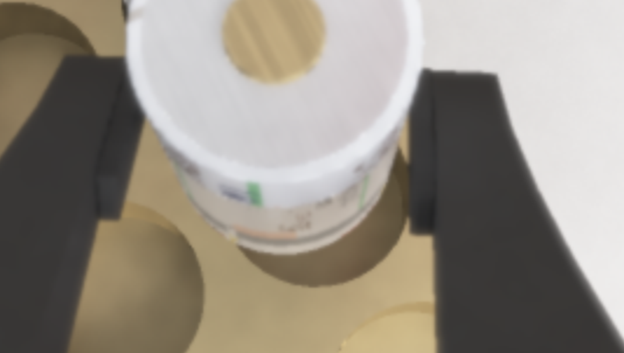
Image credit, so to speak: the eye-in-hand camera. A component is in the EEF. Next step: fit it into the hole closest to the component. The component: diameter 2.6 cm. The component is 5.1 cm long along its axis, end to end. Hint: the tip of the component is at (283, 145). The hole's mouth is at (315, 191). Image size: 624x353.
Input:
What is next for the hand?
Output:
Shift the component 4.5 mm to the right and 1.4 mm toward the top of the picture. Then push it straight in.
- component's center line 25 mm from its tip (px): (279, 99)
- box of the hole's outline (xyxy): [220, 98, 411, 286]
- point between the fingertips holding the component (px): (279, 79)
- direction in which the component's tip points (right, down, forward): [0.03, 0.21, 0.98]
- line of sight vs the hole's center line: 9°
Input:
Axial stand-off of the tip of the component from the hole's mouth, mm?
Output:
Hard to tell from nearly end-on: probably 25 to 49 mm. A side view would help.
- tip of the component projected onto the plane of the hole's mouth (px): (285, 200)
